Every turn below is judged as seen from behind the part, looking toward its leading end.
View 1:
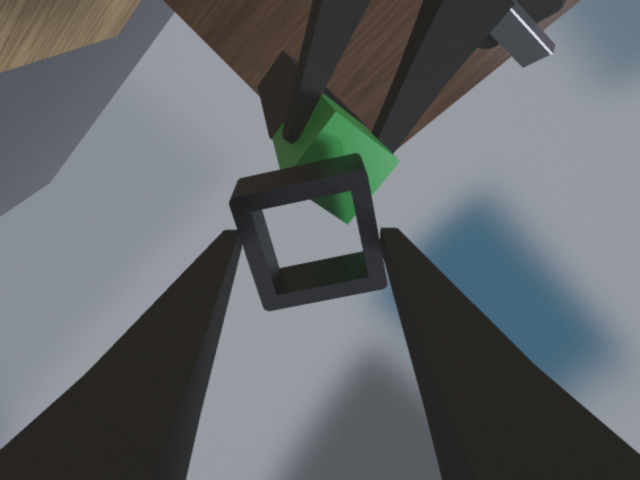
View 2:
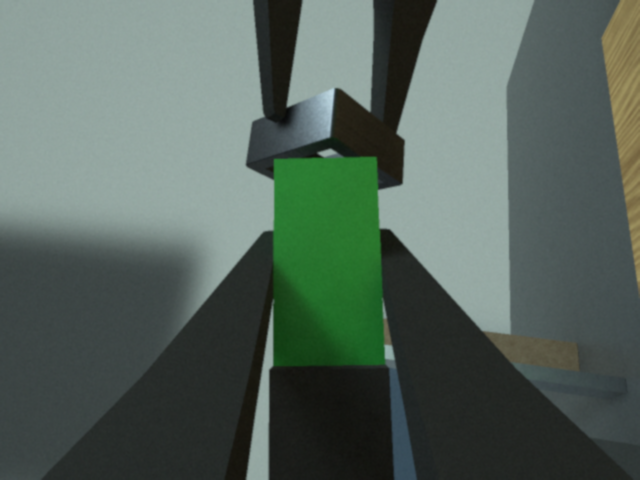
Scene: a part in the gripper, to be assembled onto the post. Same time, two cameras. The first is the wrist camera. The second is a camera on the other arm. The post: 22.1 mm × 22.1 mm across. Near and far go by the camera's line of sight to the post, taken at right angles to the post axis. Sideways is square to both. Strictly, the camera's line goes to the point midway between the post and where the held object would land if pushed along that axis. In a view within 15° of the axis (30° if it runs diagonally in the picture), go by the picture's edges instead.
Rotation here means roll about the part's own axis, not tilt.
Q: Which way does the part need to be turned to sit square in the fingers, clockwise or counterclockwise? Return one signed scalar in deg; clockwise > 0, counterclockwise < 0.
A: +12
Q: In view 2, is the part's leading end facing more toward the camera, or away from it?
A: toward
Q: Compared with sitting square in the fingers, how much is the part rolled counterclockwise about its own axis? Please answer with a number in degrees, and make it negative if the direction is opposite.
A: +12
